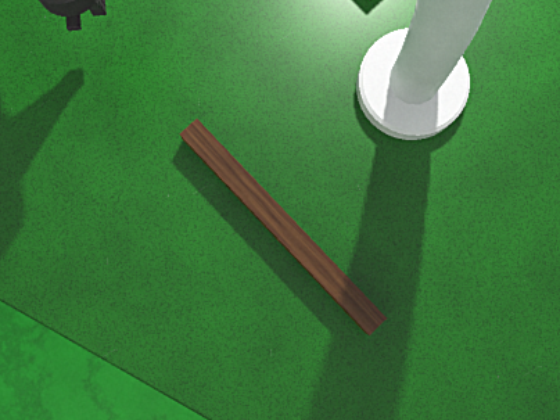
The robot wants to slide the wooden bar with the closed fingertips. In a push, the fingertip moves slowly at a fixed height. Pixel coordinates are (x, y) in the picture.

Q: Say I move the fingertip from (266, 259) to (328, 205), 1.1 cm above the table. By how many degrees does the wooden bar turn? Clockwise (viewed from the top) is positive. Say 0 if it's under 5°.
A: -27
